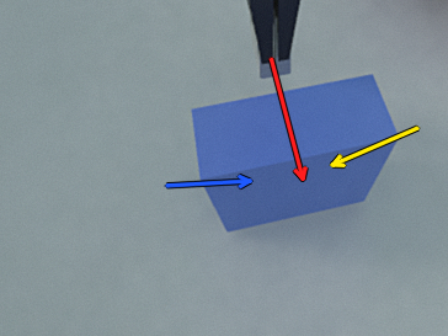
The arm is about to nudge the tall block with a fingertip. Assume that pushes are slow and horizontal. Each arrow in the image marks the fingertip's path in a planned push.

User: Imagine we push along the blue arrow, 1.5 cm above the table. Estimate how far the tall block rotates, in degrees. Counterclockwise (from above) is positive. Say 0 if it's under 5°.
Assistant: 0
